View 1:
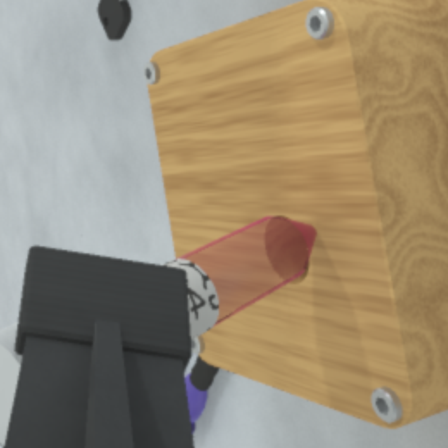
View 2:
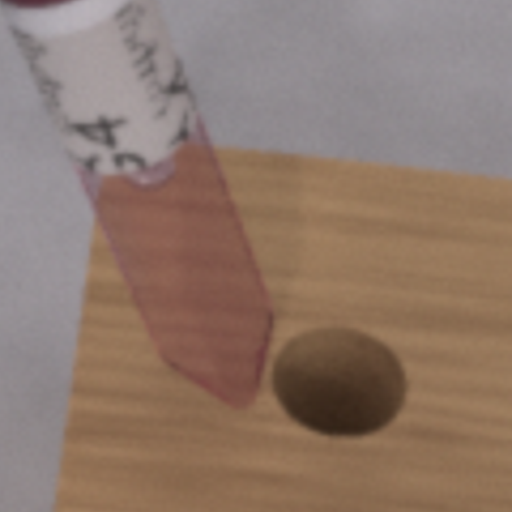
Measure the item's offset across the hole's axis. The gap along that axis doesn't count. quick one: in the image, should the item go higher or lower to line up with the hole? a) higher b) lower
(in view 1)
b
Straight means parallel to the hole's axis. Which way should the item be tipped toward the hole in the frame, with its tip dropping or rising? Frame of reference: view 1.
dropping
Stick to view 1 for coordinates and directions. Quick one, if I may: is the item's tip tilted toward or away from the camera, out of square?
Away
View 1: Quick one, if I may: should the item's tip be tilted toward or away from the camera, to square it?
Toward
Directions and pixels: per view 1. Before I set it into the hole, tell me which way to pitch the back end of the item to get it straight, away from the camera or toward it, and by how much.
Away from the camera by 18.5°
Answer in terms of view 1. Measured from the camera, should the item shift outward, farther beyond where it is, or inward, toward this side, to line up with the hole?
Outward
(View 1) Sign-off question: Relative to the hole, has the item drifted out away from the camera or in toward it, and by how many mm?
In toward the camera, 11 mm
